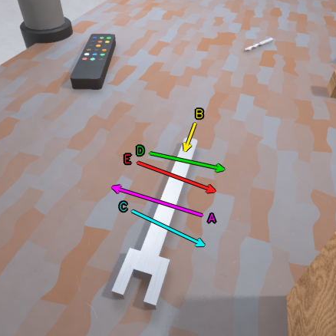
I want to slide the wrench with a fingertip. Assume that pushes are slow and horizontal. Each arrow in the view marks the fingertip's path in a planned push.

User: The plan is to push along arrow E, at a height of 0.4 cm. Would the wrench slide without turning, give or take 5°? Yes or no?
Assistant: No
